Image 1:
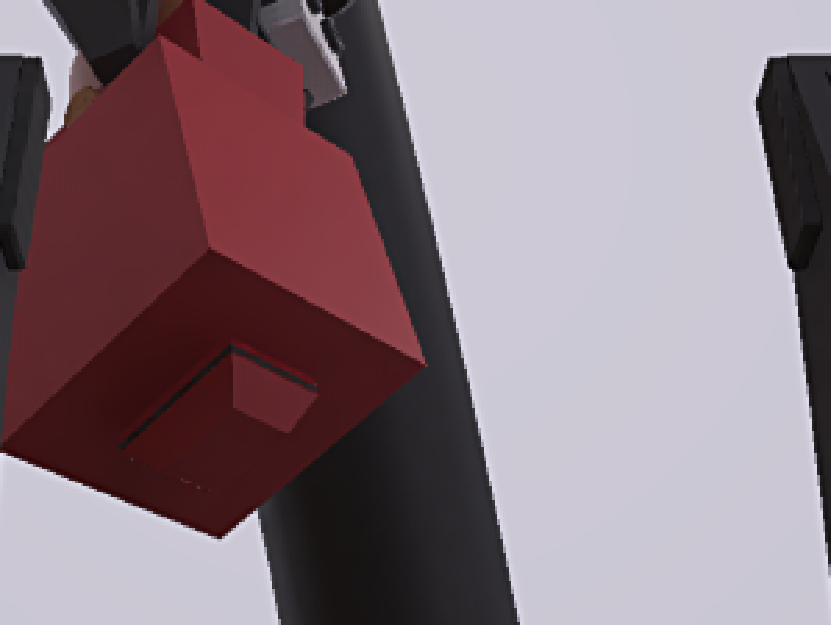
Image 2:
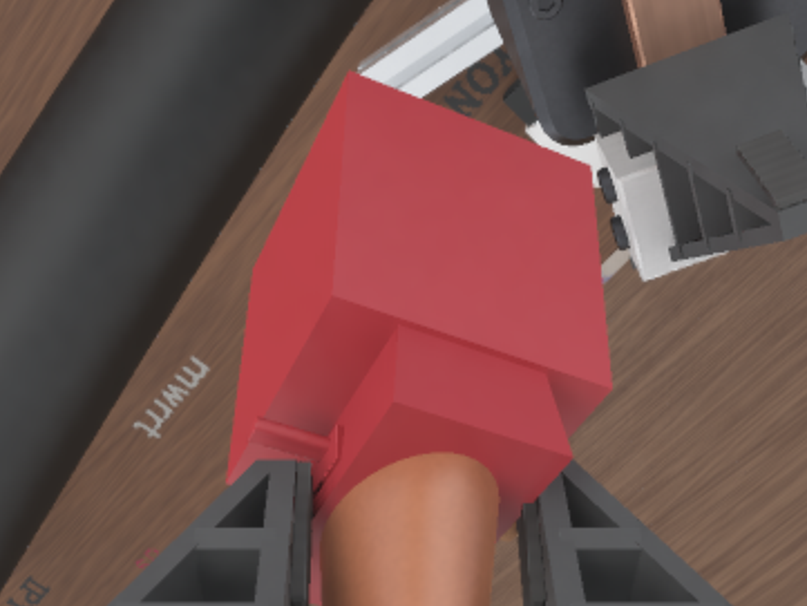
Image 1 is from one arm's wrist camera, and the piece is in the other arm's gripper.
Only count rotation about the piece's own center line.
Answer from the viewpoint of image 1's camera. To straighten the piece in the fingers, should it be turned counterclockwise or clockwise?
Clockwise
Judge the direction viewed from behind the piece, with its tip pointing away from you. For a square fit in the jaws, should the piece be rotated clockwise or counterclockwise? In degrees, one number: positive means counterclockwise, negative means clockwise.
+24
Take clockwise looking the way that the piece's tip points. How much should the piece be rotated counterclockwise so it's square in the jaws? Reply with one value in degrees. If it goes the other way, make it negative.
+24
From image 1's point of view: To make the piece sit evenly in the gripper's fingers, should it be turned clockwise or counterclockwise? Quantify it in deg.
Clockwise, 24°
